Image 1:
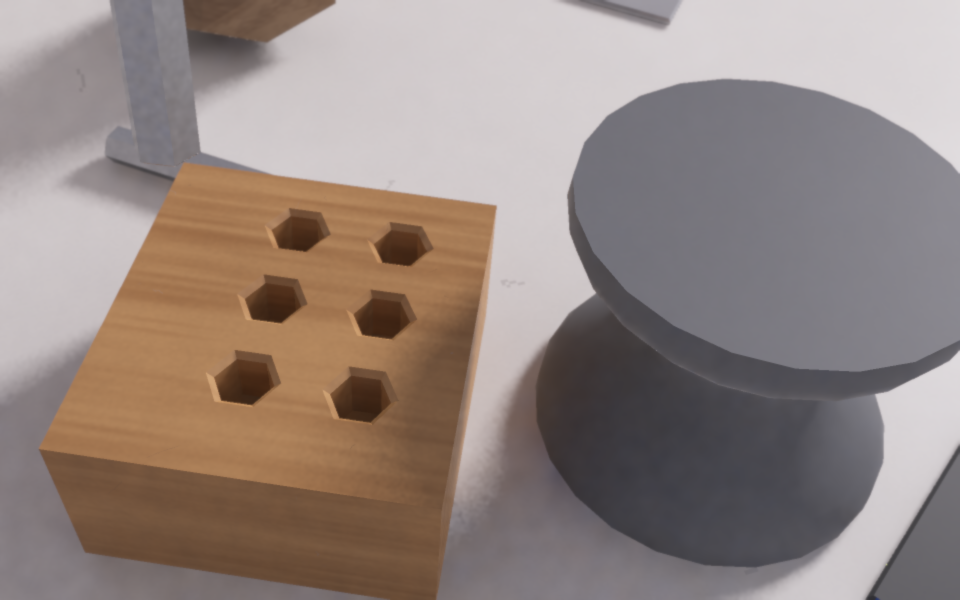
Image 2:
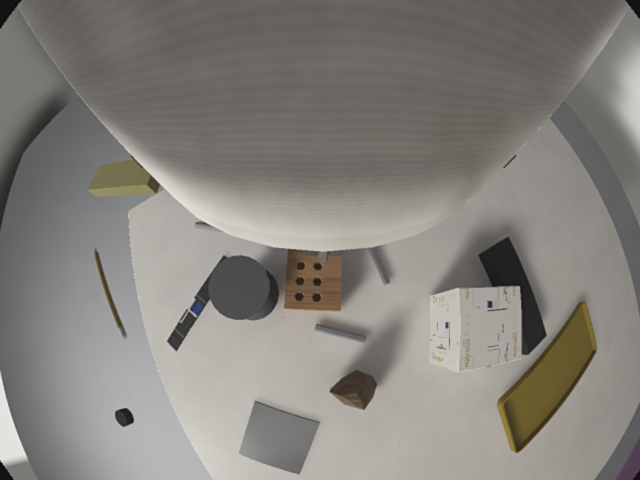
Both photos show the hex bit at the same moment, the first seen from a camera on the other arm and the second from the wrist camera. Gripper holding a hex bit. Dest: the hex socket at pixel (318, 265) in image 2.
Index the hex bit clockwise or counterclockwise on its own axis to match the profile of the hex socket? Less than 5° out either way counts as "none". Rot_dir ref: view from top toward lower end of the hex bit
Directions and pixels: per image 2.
none

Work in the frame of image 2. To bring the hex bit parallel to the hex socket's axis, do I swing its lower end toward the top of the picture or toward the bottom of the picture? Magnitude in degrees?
6.3° down

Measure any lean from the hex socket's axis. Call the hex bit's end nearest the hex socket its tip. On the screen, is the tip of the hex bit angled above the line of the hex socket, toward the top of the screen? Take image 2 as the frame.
Yes

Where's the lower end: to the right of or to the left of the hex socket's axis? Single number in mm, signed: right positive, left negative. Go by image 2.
5

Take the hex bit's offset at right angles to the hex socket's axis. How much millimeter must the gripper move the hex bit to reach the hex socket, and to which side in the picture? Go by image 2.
5 mm to the left

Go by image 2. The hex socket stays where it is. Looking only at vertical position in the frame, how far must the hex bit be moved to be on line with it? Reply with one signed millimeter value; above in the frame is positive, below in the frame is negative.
+2 mm
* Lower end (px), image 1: (167, 151)
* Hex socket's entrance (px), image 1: (243, 377)
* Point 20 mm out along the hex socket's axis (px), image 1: (224, 268)
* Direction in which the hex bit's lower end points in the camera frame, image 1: [-0.08, 0.75, 0.66]
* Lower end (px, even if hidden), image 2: (323, 258)
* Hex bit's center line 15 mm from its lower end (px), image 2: (323, 254)
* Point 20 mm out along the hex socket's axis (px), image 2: (317, 260)
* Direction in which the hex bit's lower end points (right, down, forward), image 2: [0.00, 0.20, 0.98]
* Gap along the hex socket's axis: 35 mm
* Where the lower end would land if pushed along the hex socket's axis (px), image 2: (323, 268)
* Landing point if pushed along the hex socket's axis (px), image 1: (211, 360)

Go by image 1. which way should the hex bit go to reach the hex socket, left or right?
right

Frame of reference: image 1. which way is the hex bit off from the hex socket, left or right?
left
